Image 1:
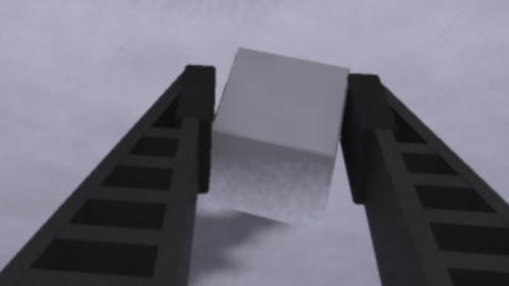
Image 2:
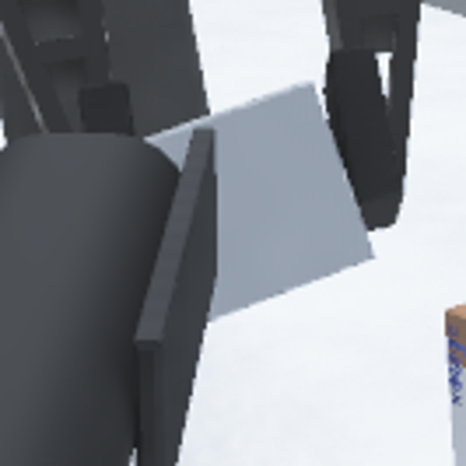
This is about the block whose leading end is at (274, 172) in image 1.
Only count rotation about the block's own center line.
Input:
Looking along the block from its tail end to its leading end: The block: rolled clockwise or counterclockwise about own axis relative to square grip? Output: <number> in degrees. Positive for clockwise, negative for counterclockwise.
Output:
12
